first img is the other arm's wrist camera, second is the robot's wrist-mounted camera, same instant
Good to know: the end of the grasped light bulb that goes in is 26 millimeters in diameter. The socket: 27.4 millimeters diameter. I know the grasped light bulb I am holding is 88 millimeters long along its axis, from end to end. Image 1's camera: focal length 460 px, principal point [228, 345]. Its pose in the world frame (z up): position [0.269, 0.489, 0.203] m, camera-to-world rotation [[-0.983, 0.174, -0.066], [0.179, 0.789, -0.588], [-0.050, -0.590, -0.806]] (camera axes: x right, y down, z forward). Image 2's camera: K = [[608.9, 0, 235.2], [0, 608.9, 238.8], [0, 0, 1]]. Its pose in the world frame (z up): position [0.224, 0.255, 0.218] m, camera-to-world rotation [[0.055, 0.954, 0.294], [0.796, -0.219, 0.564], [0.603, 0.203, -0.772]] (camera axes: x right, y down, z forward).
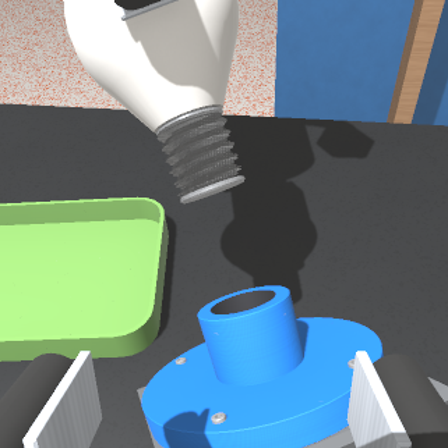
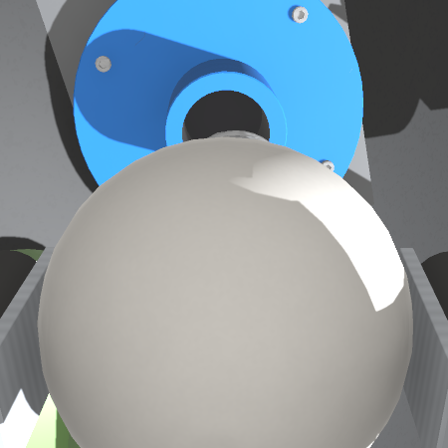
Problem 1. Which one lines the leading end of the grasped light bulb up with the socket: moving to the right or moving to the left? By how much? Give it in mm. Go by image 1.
0 mm

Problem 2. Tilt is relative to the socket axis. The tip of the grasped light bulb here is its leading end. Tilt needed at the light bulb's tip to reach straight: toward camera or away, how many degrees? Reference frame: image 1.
Away, 5°

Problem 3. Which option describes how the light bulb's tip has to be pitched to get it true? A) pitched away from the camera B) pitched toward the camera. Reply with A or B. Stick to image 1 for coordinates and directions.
A

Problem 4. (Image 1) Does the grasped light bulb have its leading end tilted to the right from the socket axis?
yes

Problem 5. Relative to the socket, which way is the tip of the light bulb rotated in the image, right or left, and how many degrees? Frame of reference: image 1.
Right, 4 degrees

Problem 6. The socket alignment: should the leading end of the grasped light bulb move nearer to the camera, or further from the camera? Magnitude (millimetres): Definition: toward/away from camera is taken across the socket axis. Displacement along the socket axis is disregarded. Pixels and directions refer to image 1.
1 mm further

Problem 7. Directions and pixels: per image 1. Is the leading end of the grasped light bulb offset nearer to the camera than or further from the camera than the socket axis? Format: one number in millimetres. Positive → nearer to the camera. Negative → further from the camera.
+1
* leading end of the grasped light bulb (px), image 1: [213, 192]
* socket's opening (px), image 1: [242, 301]
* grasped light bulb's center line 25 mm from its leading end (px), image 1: [189, 122]
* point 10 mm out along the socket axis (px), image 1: [236, 278]
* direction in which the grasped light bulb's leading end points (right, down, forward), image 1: [0.33, 0.91, 0.26]
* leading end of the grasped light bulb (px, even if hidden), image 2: [236, 178]
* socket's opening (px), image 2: [226, 134]
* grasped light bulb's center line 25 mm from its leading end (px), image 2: [233, 223]
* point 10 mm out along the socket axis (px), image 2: [227, 143]
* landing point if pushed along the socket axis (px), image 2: [228, 134]
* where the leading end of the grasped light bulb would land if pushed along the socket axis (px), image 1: [243, 302]

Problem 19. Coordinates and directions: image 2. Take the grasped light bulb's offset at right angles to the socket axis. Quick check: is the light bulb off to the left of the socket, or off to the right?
It's off to the right.
